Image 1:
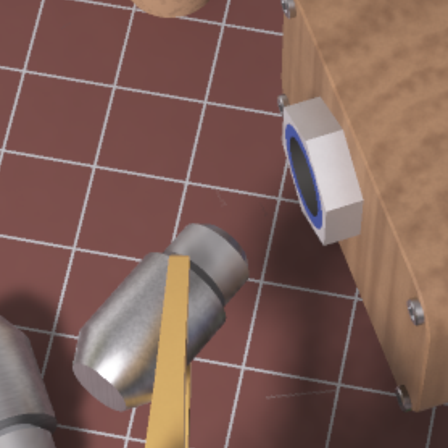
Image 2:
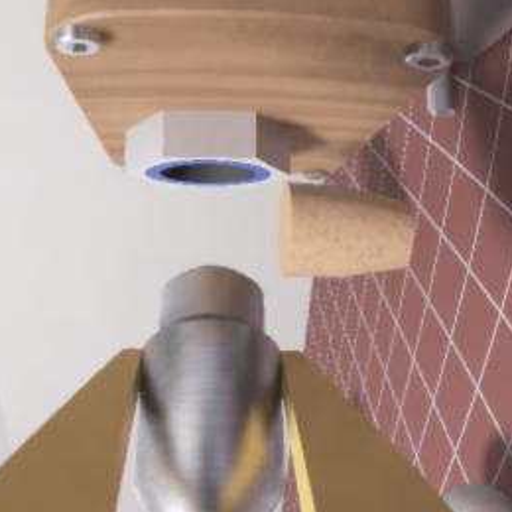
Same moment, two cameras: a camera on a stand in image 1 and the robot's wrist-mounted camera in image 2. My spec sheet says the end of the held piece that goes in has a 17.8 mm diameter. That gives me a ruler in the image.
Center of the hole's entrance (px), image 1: (303, 176)
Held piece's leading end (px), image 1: (224, 244)
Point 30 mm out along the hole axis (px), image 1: (175, 215)
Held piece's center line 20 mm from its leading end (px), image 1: (168, 308)
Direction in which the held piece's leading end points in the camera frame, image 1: [0.61, -0.71, 0.36]
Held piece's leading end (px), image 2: (212, 286)
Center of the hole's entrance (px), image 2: (207, 173)
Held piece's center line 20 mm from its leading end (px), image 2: (210, 389)
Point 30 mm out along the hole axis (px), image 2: (205, 330)
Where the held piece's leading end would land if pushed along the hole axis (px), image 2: (214, 162)
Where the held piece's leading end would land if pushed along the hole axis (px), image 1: (318, 215)
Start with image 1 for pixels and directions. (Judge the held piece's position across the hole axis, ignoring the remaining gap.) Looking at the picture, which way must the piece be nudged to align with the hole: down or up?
Up
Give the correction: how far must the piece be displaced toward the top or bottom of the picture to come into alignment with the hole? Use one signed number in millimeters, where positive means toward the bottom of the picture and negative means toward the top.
-9 mm
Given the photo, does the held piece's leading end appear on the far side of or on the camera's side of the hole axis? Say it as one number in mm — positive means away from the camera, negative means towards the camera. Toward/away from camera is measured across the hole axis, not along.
-4
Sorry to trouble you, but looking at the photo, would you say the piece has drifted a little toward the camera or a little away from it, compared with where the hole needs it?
toward
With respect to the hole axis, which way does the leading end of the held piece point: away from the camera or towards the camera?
Away
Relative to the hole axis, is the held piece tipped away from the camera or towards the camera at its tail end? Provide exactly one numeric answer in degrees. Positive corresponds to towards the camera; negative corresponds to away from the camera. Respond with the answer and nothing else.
17
